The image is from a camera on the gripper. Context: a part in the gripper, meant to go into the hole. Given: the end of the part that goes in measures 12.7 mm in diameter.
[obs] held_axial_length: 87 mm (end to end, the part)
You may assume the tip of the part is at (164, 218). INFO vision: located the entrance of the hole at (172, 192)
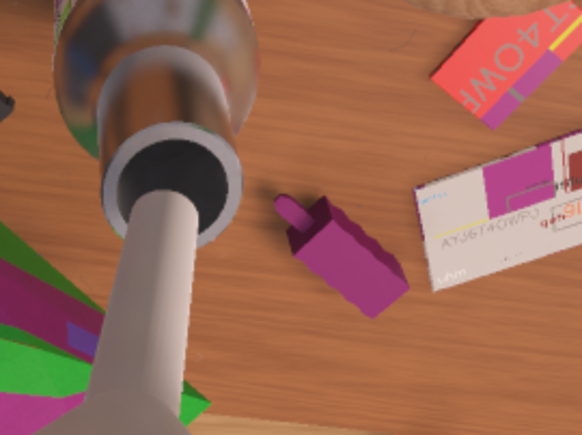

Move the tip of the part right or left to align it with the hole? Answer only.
right
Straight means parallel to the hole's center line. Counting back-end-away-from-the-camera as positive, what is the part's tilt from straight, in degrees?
8.1 degrees
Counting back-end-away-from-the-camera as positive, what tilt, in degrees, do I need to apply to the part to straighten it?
-8.1 degrees
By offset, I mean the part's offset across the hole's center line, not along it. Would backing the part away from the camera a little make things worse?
No
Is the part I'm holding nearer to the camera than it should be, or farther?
It's nearer than it should be.
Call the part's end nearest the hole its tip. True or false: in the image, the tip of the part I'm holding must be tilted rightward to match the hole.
False
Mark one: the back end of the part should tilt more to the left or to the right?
right
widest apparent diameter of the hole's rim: 113 px
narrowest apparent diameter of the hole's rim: 102 px
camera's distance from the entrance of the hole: 17.3 cm
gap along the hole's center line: 8.5 mm
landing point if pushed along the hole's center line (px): (161, 190)
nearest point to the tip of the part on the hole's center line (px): (175, 220)
